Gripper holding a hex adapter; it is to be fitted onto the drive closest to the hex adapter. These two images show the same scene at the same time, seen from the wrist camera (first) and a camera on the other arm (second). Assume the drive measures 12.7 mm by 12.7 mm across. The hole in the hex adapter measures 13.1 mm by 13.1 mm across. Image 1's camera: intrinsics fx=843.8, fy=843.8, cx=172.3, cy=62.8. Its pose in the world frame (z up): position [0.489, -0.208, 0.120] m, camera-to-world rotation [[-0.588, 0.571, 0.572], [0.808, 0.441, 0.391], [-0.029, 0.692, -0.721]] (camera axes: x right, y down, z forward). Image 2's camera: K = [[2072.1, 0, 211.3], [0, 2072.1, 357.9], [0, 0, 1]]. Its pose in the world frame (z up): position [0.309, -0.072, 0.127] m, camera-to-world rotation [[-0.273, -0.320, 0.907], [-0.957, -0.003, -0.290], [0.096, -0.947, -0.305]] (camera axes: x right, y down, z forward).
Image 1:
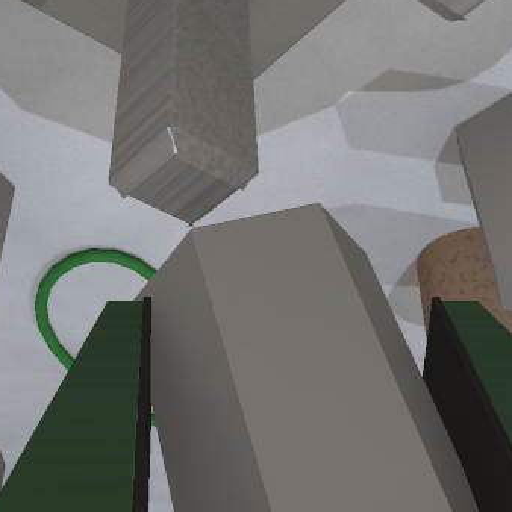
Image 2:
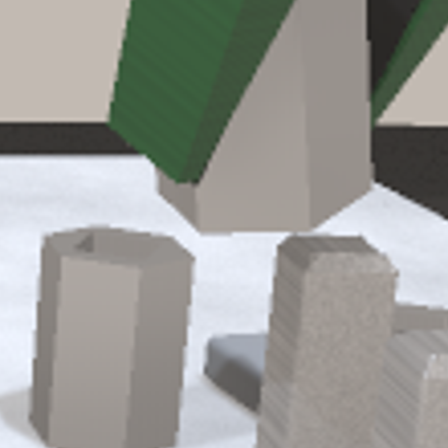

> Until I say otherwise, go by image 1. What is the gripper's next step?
Swing the hex adapter's tail end 14° left, pivoting on its leading end. Turn it 7° clockwise, as seen from its tail end. Shift the hex adapter 7.4 mm left and 7.3 mm to the near side. Then guide it straight on.
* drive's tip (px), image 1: (182, 191)
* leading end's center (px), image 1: (250, 275)
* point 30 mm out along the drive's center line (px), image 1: (174, 473)
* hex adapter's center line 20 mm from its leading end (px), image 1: (309, 456)
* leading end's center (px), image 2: (264, 193)
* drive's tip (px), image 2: (338, 244)
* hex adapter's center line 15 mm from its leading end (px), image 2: (257, 81)
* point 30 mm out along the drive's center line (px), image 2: (366, 10)
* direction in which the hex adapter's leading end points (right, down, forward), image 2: [0.07, 0.87, 0.48]
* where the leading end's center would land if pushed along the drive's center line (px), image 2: (259, 240)
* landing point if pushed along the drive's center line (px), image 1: (248, 230)
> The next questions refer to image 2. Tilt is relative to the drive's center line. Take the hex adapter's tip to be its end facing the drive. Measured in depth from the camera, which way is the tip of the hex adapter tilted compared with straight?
Away from the camera
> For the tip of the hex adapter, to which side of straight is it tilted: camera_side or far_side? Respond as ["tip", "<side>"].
["tip", "far_side"]
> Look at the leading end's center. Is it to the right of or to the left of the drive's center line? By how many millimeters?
left, 10.1 mm
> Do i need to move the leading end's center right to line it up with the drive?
yes
